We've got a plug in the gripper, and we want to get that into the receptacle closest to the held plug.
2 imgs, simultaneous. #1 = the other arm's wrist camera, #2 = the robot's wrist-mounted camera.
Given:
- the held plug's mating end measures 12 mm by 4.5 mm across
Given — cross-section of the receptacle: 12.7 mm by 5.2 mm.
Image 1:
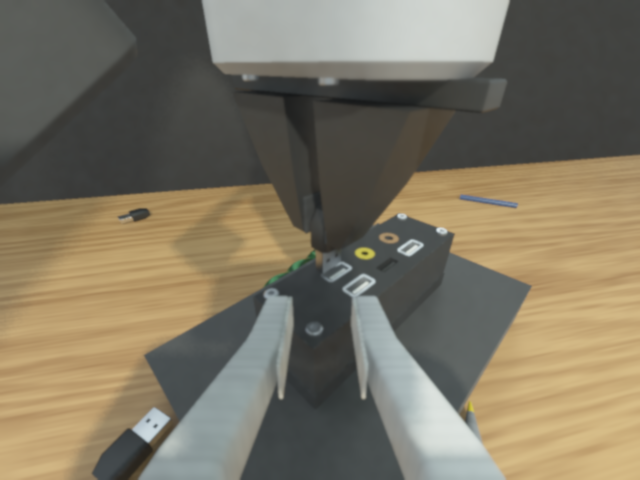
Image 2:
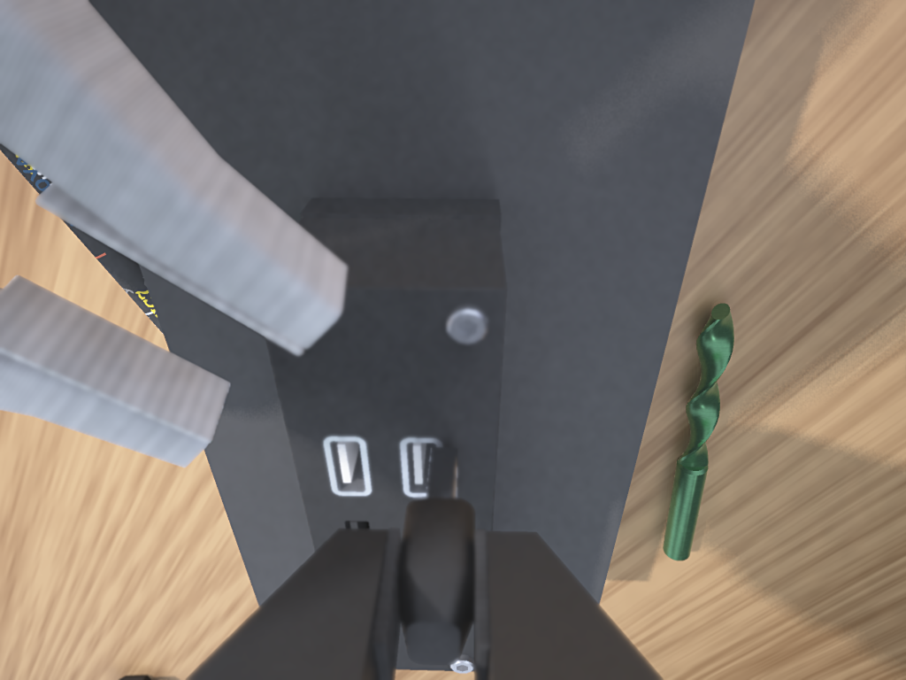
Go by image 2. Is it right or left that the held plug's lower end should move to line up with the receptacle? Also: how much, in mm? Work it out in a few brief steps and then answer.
Tip at (444, 471), receptacle at (422, 468)
Gap along the axis ≈ 1.5 mm
Pushed straight in, it lands at (444, 465)
Its miss has a component of 22.0 px right
Scale that way ≈ 5.63 px/mm
Offset = 22.0 / 5.63 = 3.9 mm
Final answer: 3.9 mm left
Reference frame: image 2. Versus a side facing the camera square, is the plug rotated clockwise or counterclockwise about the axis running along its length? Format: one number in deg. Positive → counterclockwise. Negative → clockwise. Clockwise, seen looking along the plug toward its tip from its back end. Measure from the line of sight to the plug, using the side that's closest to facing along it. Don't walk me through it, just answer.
3
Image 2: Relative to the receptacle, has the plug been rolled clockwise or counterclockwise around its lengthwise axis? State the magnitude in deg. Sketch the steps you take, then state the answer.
Across its tip, its midline runs from (431, 471) to (457, 472)
Matched to the receptacle, that would run from (431, 471) to (457, 472)
So it's rolled about 0°
Final answer: 0°
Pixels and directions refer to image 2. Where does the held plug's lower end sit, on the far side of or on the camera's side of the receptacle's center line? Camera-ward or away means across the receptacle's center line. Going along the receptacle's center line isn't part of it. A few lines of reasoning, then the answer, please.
Image 2: tip at (444, 471), receptacle at (422, 468)
Image 1: tip at (328, 266), receptacle at (336, 271)
Let g be the gap along the axis, d the offset away from image 2's camera, and s the offset to the right in image 2
s ≈ 3.9 mm
In image 2 it looks 0.2 mm out along the axis: 0.73 g + 0.69 d - 0.02 s = 0.2
In image 1 it looks -3.6 mm across the axis (right is positive): 0.72 d - 0.69 s = -3.6
Solving: g = 1.6 mm, d = -1.3 mm
Final answer: camera's side
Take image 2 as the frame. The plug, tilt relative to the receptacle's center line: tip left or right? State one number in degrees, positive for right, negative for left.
0
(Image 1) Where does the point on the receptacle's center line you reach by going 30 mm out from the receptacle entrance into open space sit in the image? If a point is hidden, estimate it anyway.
(338, 211)
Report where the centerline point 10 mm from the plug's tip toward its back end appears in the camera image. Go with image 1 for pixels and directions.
(328, 247)
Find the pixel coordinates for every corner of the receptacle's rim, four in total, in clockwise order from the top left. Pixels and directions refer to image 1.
(322, 275), (341, 263), (349, 268), (330, 280)
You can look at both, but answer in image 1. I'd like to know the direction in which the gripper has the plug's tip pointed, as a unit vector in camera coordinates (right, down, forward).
[0.01, 0.83, 0.56]
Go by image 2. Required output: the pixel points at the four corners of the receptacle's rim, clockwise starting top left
(406, 442), (436, 442), (437, 493), (409, 492)
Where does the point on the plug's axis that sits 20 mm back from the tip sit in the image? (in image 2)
(438, 573)
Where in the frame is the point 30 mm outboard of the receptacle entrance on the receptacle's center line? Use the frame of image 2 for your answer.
(405, 636)
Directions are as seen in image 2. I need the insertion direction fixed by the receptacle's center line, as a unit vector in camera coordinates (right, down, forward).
[0.02, -0.55, 0.83]
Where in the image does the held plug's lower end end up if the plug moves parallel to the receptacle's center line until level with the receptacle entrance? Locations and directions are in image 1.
(328, 268)
